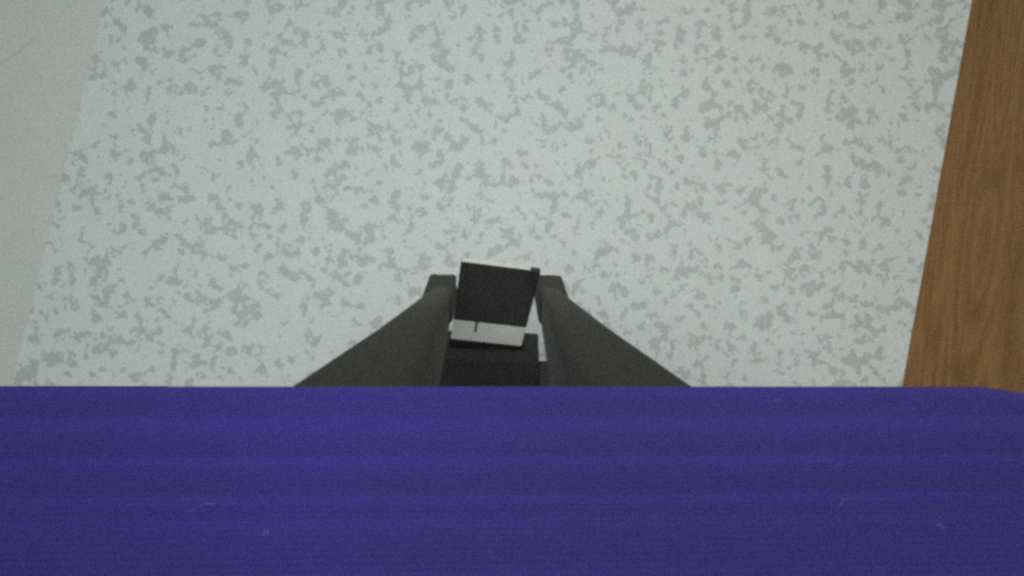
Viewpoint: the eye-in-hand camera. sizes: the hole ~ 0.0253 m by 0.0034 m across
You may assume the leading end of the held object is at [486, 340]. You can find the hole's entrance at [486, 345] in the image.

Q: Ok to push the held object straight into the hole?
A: No. Tilt the held object's rear end 8° left, pivoting on its leading end. Roll it 3° clockwise, as seen from its rear end. Then slide it straight in.
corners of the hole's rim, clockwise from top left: [450, 340], [523, 342], [523, 350], [448, 347]
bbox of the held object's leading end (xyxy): [450, 334, 521, 346]
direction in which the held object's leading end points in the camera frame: [-0.17, 0.78, 0.61]
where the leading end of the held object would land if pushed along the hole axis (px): [486, 345]
